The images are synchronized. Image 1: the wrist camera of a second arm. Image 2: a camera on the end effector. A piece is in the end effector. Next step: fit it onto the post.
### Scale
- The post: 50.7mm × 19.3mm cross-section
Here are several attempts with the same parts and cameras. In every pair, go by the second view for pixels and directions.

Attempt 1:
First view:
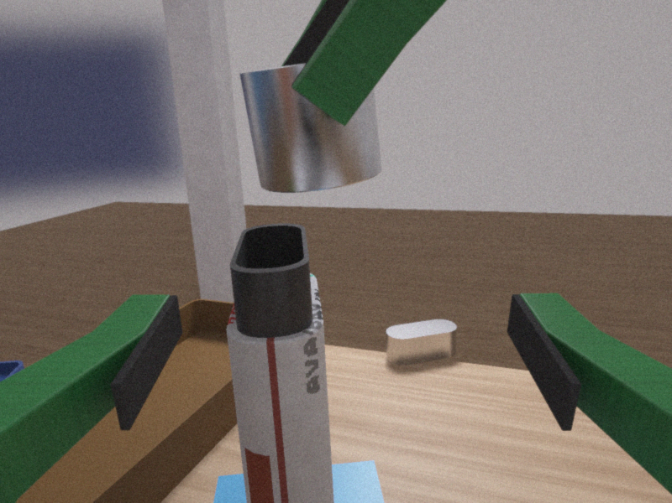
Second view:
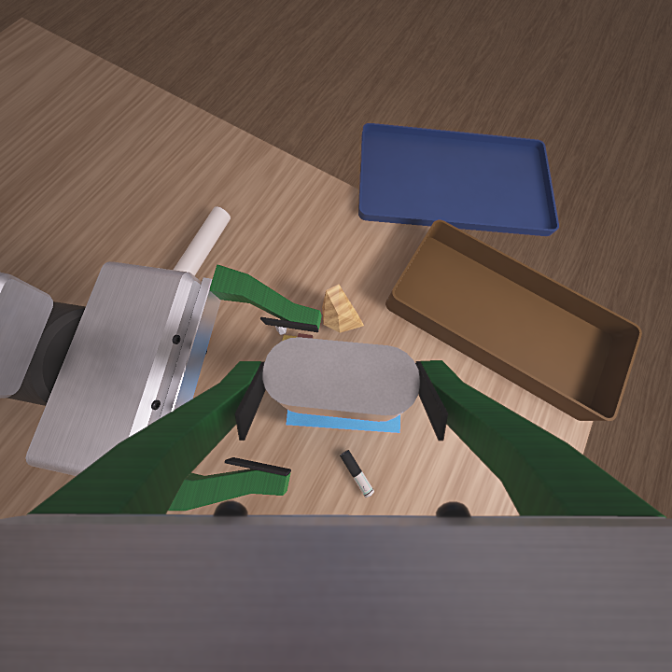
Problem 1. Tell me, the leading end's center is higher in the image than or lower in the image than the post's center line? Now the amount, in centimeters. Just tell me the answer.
lower, 1.27 cm
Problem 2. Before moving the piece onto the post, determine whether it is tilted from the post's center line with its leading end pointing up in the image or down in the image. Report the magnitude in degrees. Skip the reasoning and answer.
down, 5°

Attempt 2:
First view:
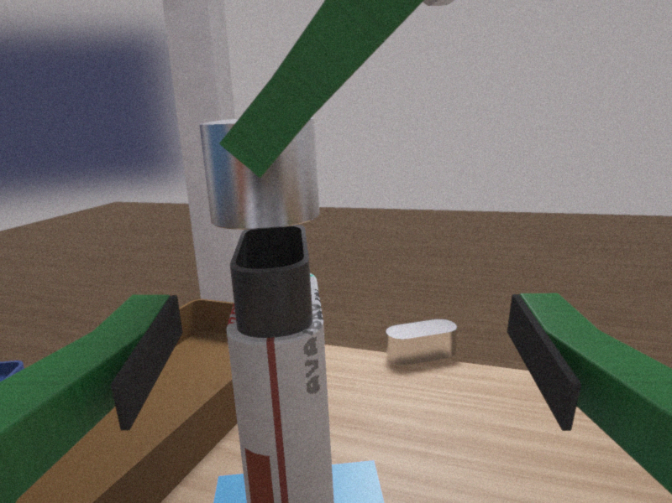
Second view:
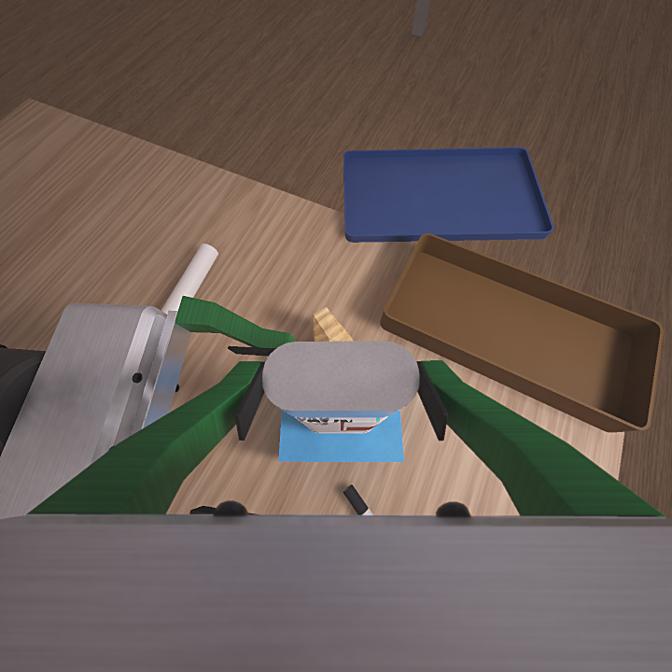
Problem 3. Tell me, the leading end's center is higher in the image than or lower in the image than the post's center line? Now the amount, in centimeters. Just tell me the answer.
0.00 cm
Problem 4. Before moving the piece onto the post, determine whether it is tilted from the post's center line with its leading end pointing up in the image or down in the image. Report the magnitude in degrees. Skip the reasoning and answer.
0°
